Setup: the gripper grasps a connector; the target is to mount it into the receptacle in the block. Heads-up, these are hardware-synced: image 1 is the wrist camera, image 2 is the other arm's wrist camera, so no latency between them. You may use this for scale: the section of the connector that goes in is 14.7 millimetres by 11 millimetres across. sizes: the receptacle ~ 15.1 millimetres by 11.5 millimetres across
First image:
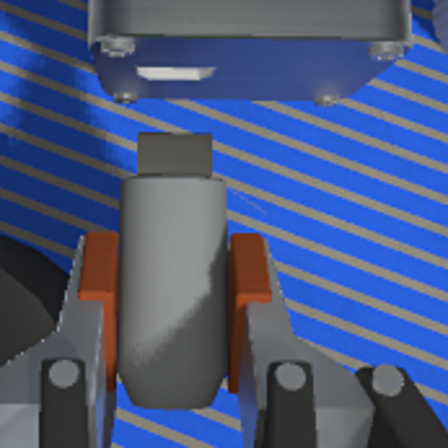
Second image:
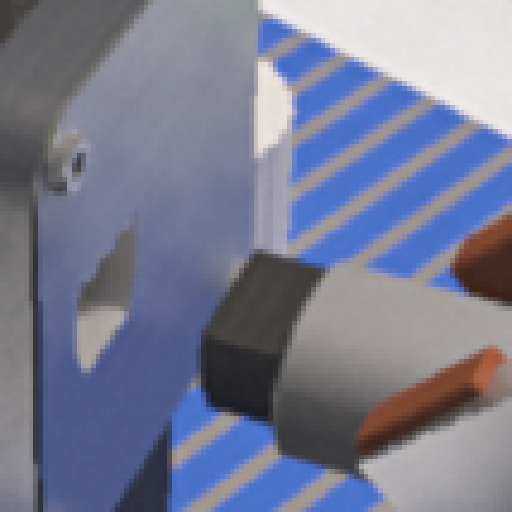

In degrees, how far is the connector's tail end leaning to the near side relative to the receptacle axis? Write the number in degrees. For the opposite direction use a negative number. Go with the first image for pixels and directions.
0
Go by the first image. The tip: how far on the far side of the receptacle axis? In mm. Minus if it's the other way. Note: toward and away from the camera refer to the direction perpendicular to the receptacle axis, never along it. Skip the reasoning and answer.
0
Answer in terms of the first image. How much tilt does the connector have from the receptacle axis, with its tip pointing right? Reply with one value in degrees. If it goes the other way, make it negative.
0
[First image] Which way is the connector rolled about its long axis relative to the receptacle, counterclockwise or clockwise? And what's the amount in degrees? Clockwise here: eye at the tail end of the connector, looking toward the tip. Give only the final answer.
0°
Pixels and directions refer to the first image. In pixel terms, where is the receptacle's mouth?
[174, 73]
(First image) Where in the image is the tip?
[174, 136]
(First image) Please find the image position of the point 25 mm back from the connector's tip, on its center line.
[172, 263]
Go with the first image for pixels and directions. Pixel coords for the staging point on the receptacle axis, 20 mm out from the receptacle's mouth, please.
[173, 170]
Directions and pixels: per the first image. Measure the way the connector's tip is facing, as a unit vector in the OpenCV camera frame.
[0.01, -0.97, 0.24]
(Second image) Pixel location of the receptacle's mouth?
[106, 298]
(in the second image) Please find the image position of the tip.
[226, 333]
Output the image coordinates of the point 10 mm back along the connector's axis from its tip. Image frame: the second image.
[320, 360]
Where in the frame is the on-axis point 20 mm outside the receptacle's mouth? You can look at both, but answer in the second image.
[291, 351]
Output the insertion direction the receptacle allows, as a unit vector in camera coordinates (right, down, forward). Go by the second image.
[-0.91, -0.21, 0.35]
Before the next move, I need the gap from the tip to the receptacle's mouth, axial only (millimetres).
13
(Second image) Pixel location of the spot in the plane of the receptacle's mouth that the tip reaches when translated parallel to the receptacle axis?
[106, 299]
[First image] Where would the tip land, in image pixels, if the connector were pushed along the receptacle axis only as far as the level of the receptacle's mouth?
[174, 73]
